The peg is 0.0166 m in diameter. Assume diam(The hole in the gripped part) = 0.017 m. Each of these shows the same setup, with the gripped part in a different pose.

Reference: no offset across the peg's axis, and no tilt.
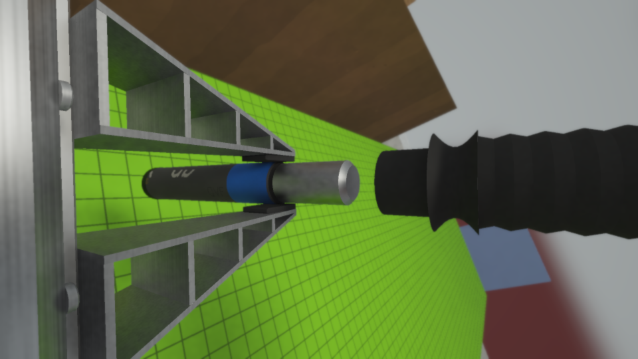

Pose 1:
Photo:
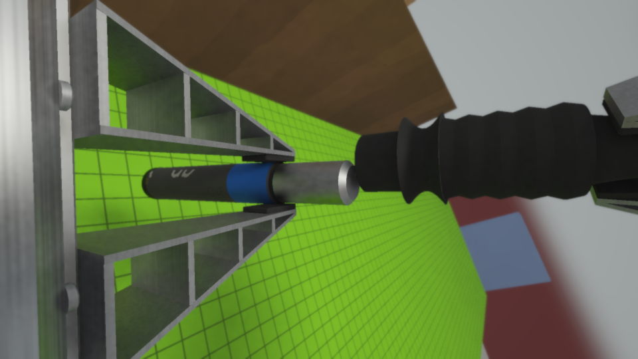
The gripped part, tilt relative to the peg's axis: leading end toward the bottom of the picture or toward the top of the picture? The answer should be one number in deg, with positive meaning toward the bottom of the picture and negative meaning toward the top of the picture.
1.2
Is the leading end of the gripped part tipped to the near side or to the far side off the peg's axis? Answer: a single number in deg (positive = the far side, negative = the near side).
0.1
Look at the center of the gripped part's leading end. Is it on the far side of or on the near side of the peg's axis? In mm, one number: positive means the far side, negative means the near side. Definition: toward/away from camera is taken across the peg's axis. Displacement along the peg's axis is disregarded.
8
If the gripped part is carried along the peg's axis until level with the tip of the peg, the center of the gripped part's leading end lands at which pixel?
x=361, y=163

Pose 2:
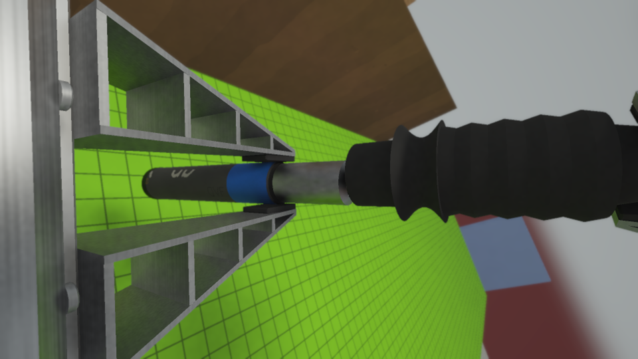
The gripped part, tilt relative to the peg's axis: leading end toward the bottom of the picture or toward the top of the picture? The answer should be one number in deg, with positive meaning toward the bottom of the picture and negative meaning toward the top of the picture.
1.1
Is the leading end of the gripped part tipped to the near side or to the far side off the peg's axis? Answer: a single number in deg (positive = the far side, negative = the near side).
1.1
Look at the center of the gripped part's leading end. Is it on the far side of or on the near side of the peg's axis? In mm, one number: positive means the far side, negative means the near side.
-2
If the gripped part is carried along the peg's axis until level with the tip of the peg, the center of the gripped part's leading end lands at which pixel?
x=350, y=175

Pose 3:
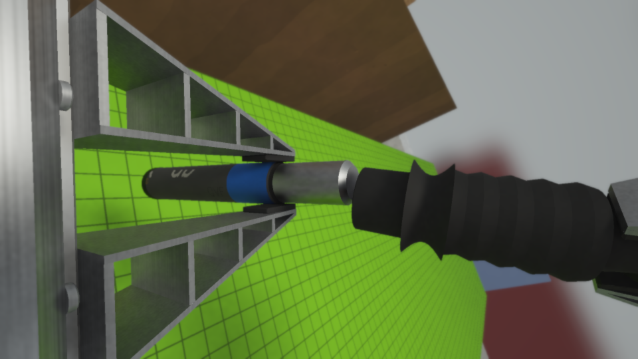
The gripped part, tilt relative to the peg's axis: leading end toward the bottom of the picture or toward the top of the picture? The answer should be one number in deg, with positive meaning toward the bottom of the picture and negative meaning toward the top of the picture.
-7.7
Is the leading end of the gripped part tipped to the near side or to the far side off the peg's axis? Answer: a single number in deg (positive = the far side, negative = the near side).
-8.1
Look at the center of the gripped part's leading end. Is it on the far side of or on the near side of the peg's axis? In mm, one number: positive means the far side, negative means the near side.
-2
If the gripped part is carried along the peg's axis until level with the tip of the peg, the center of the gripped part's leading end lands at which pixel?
x=351, y=197

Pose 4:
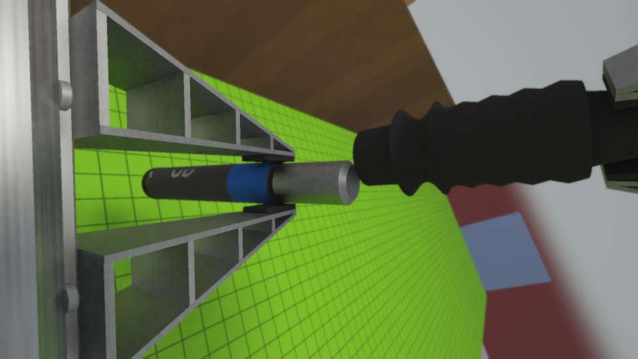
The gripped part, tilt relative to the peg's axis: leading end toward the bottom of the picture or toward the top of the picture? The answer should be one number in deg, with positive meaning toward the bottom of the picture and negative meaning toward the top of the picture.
3.8
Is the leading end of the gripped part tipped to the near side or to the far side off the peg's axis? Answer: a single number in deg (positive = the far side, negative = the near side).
7.3
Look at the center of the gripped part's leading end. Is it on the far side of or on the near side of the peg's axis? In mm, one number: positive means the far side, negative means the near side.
10
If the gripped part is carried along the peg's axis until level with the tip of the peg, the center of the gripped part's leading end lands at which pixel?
x=362, y=158

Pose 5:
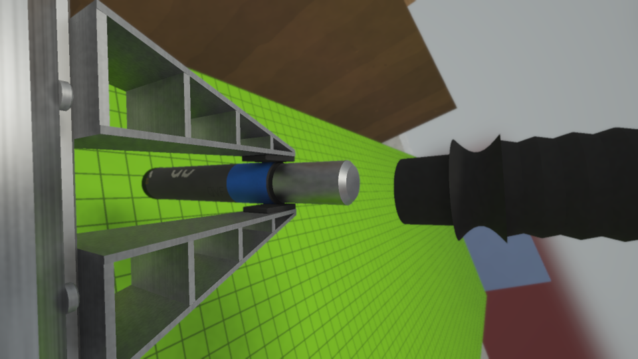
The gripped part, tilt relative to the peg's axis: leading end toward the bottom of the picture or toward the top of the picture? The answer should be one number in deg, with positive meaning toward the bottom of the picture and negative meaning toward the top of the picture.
2.7
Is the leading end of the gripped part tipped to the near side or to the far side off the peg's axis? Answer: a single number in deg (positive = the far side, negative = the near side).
2.5
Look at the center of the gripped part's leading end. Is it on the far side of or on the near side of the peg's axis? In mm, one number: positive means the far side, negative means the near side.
1
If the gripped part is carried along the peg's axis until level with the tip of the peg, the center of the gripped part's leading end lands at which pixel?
x=354, y=190

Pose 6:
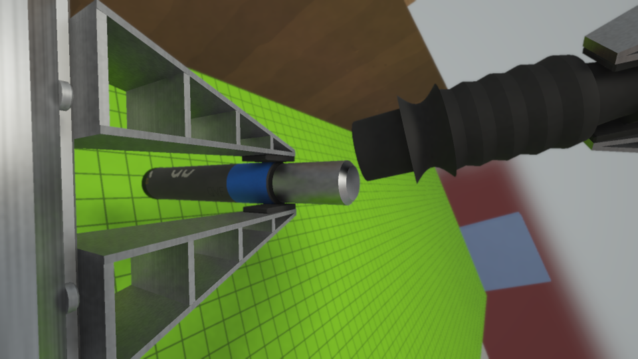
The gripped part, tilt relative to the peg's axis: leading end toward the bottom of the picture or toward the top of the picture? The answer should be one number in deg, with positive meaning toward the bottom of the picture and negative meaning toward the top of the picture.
10.9
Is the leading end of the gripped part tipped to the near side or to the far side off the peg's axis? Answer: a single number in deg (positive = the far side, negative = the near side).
-11.4
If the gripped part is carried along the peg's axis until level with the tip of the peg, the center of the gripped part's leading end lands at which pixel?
x=352, y=152

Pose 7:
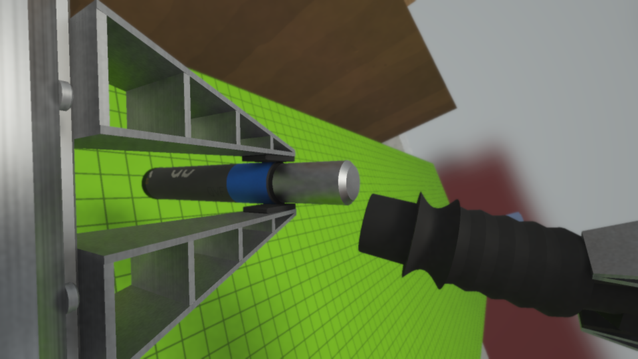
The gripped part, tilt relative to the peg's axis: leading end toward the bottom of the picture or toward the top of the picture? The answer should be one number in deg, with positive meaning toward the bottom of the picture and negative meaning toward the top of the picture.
-11.5
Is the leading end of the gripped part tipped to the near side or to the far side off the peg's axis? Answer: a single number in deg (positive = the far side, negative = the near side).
-13.9
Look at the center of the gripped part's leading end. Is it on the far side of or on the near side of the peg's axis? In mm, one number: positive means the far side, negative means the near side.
4
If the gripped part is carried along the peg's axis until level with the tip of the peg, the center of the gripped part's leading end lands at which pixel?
x=357, y=221
